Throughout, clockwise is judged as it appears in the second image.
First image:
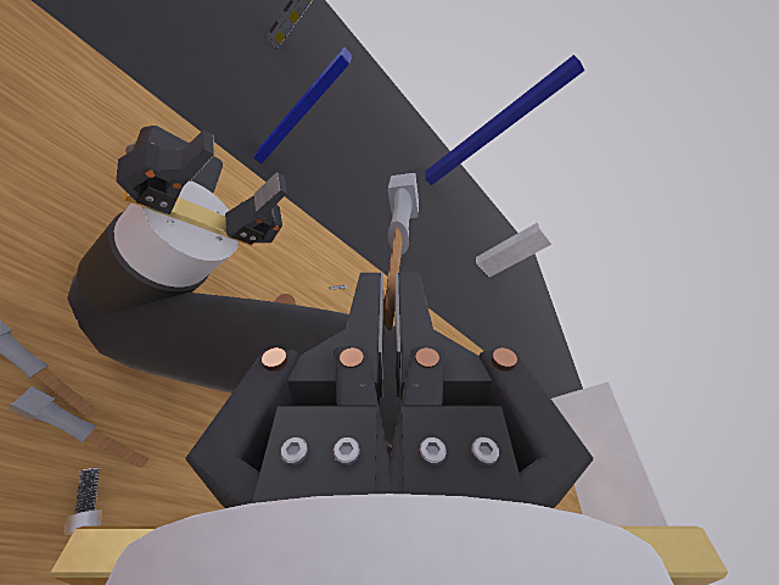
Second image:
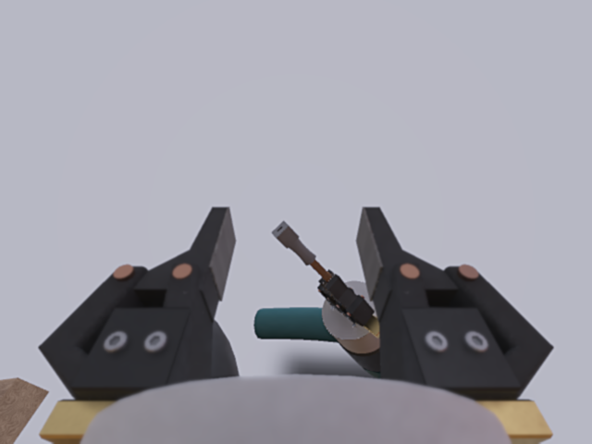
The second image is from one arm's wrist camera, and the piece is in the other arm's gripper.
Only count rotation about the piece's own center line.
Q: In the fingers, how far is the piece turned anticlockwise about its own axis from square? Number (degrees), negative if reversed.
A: -9
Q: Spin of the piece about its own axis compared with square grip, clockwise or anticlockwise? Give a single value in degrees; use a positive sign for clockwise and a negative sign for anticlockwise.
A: 9
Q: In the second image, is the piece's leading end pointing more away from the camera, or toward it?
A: toward
